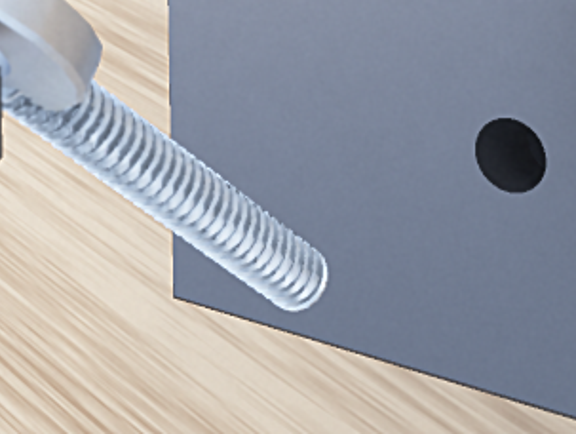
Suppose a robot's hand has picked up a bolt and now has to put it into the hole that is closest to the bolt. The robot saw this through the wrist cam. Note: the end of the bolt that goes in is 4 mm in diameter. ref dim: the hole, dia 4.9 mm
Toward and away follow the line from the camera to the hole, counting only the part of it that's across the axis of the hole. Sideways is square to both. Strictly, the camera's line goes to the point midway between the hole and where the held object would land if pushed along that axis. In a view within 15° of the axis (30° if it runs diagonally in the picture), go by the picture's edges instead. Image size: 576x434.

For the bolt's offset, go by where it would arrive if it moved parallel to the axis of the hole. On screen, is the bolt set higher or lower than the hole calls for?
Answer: lower
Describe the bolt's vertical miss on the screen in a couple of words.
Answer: Too far down
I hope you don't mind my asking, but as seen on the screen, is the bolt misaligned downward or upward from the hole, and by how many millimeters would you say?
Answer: Downward, 4 mm
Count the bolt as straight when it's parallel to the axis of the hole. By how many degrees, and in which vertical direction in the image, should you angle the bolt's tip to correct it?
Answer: 32.8° up
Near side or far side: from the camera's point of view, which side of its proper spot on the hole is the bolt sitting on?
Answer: Far side
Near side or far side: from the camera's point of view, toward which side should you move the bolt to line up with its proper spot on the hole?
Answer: Near side
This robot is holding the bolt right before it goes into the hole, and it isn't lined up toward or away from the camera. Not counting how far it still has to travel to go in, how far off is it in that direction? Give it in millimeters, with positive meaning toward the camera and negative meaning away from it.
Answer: -2 mm
